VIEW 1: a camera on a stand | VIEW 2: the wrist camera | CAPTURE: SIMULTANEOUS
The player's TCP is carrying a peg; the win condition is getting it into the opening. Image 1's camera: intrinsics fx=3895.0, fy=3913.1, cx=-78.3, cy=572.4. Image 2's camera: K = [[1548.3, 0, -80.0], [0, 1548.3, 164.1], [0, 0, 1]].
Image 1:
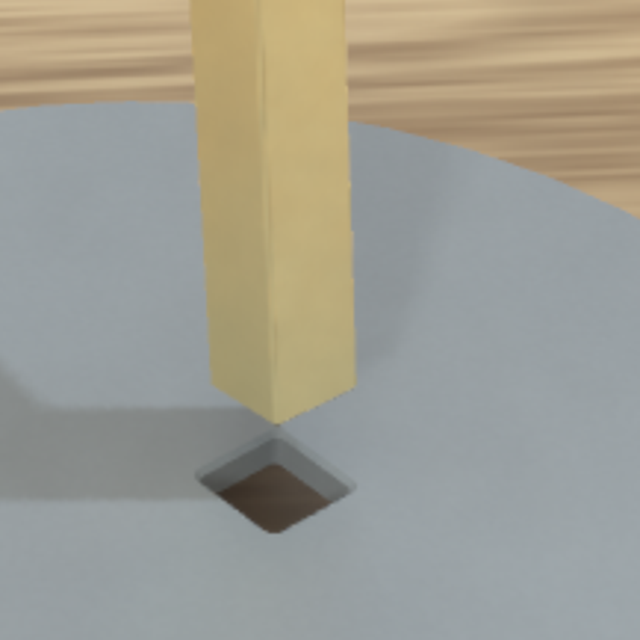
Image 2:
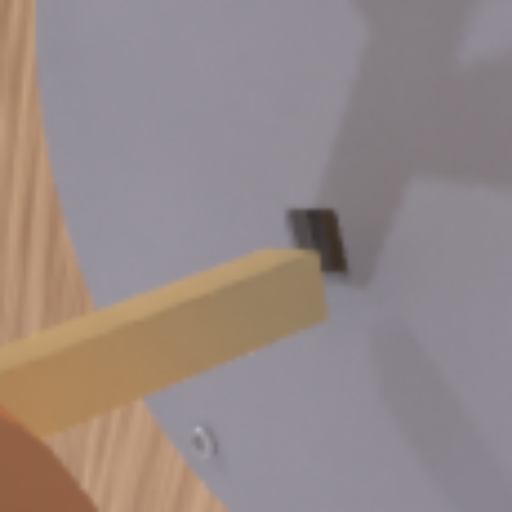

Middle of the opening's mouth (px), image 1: (275, 480)
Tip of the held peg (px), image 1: (283, 388)
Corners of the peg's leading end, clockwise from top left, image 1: (215, 387), (289, 351), (352, 389), (277, 425)
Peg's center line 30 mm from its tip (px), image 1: (269, 56)
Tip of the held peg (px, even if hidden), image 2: (298, 283)
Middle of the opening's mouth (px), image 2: (316, 244)
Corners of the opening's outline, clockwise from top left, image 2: (285, 209), (333, 210), (347, 281), (299, 278)
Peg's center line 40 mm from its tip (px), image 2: (49, 381)
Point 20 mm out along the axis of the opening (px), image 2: (188, 288)
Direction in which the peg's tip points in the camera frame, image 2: [0.80, -0.22, 0.55]
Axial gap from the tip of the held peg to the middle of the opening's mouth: 6.2 mm
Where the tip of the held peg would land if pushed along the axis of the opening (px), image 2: (337, 269)
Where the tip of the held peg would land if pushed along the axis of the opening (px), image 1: (278, 447)
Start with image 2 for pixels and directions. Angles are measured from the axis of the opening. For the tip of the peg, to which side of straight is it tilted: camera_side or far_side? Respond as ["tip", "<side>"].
["tip", "far_side"]
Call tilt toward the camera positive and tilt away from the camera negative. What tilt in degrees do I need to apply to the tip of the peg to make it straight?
+8°
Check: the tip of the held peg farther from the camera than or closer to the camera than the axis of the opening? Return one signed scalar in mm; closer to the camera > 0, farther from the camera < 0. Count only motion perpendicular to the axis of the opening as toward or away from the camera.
+2.1
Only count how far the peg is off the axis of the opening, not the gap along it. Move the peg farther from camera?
Yes
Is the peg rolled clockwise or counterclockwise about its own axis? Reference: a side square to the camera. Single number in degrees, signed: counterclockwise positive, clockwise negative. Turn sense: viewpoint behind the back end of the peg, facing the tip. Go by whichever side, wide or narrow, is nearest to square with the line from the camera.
-20
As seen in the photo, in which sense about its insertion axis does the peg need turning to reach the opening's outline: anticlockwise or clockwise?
anticlockwise
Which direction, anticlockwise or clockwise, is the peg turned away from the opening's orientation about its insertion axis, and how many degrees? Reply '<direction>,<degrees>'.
clockwise,3
